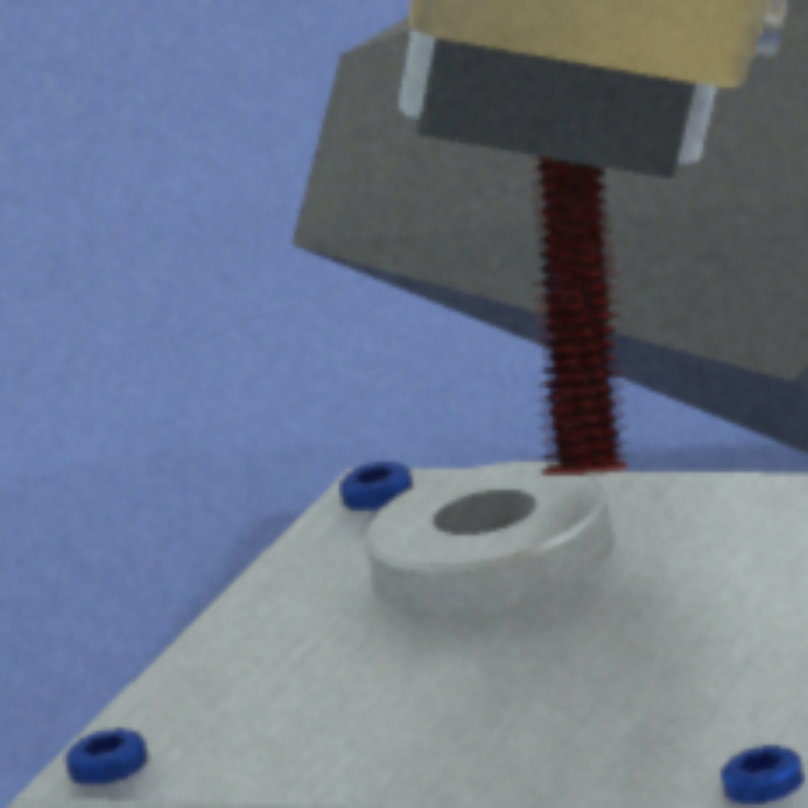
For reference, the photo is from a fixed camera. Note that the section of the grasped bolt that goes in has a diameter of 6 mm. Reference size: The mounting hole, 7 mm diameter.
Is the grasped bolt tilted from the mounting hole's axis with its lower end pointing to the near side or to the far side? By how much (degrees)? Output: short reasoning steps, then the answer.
If it were straight, the grasped bolt would be seen about 66° from end-on
It's seen about 87° from end-on
Its tail end leans 87 - 66 = 21° to the far side, so its lower end points to the near side
=> 21 degrees to the near side

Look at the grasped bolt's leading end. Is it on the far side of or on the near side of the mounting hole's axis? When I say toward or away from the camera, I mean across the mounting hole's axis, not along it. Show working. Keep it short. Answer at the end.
Lower end at (584, 472), mounting hole at (484, 511)
Gap along the axis ≈ 2.2 mm
Pushed straight in, it lands at (590, 501)
Its miss has a component of 10.9 px to the near side
Scale that way ≈ 6.0 px/mm
Offset = 10.9 / 6.0 = 1.8 mm
=> Near side

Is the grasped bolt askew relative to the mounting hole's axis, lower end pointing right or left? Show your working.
Lower end at (584, 472)
10 mm back along its center line: (577, 323)
If it were straight, that would be at (560, 336)
The difference has a component of 19.8 px right
At about 15.22 px/mm, that's 19.8 / 15.22 = 1.3 mm
Its tail end leans asin(1.3 / 10) = 7° that way, so its lower end points left
=> Left

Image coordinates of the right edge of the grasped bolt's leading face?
(628, 469)

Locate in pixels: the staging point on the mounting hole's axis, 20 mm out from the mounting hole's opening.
(434, 239)

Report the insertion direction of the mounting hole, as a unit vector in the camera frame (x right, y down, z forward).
[0.10, 0.94, 0.31]

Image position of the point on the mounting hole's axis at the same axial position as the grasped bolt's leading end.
(479, 482)
